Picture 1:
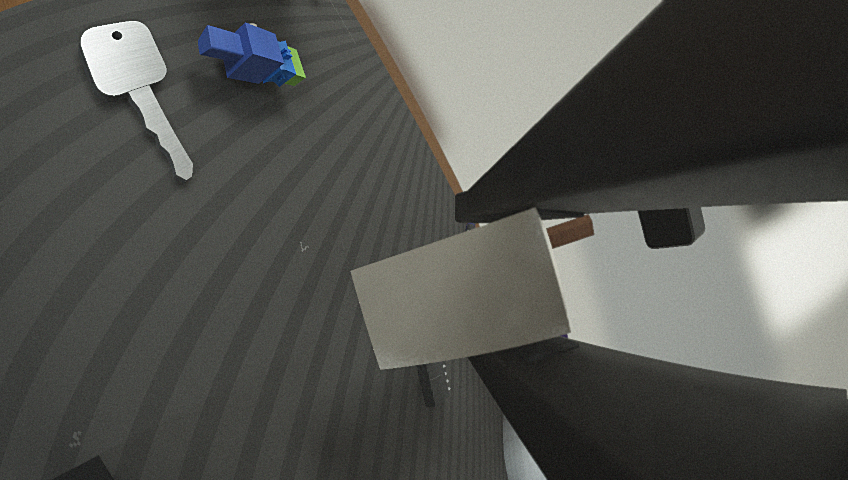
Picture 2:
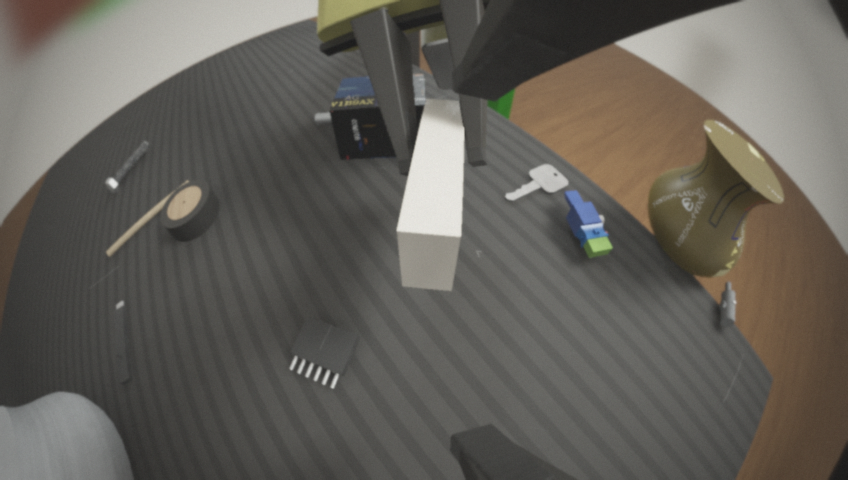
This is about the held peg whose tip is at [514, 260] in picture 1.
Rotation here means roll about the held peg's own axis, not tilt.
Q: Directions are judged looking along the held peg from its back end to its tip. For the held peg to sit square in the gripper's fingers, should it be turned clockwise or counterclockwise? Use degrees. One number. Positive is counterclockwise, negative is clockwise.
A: -18
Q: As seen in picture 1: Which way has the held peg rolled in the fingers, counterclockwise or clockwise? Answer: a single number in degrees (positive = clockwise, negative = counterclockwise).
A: -18
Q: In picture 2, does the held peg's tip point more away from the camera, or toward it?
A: Toward
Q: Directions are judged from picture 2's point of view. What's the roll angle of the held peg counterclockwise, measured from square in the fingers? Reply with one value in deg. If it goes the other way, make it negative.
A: -18
